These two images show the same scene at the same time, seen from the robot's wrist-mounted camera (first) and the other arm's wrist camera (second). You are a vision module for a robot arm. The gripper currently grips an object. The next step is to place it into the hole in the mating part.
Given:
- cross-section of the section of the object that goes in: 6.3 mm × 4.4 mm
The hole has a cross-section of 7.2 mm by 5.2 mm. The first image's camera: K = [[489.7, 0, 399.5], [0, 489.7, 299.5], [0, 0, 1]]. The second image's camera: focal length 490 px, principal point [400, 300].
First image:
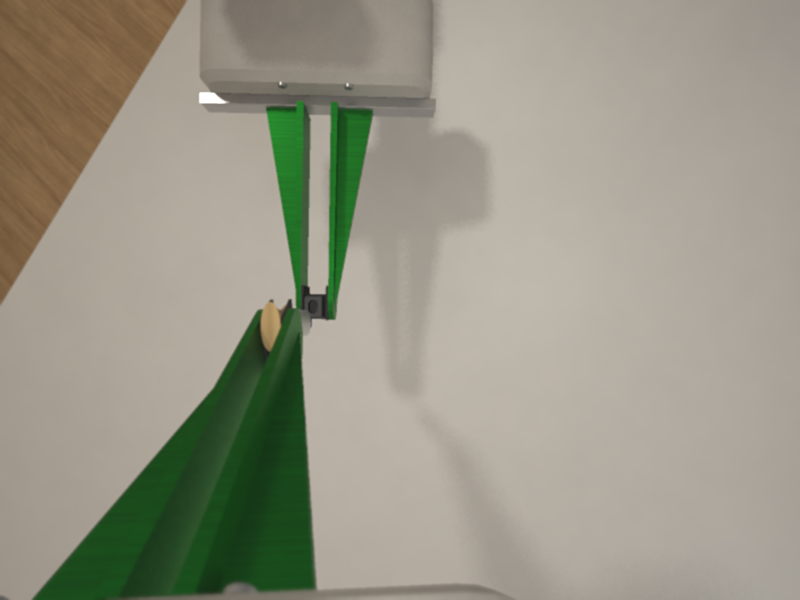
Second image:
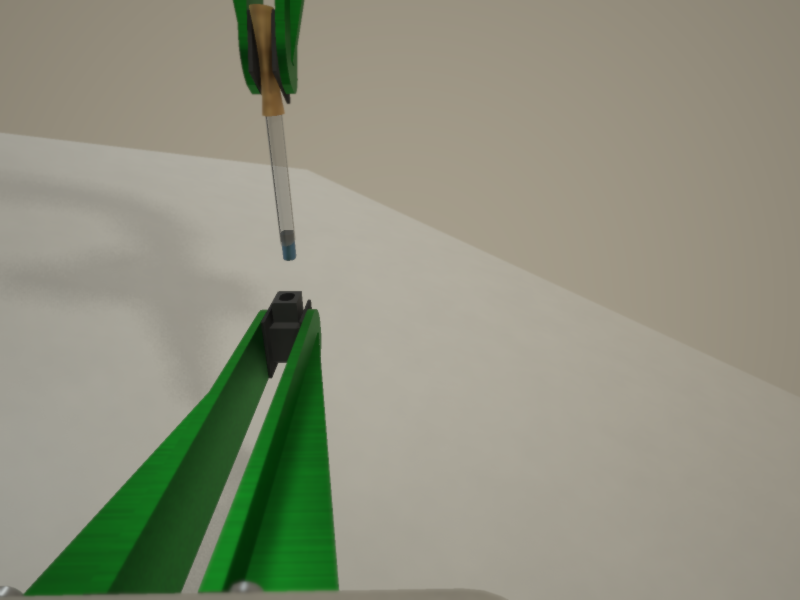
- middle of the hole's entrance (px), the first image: [313, 306]
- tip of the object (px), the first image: [307, 322]
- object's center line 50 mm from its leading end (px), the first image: [287, 324]
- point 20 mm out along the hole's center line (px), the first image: [306, 306]
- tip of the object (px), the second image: [289, 257]
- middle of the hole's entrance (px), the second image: [286, 296]
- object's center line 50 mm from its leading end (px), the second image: [273, 109]
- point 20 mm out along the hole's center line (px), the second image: [280, 242]
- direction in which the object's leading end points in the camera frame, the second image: [0.01, 0.90, 0.43]
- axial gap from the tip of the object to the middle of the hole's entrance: 11.9 mm
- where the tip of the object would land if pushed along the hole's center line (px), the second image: [293, 288]
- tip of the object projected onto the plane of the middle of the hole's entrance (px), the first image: [311, 321]
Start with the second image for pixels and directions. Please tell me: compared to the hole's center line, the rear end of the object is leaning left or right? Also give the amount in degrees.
0°
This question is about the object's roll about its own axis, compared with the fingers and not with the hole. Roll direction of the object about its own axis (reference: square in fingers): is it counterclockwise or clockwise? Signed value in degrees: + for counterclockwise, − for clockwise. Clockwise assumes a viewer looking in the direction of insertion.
0
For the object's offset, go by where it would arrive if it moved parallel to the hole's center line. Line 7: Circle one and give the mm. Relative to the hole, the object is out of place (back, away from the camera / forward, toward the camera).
Back, away from the camera, 7.5 mm
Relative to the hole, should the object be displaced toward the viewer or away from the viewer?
Toward the viewer
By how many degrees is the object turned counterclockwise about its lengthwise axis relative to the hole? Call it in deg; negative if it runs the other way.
3
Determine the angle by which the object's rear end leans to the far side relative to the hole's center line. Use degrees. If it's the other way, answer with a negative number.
-1
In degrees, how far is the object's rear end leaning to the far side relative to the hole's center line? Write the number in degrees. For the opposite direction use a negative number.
-1
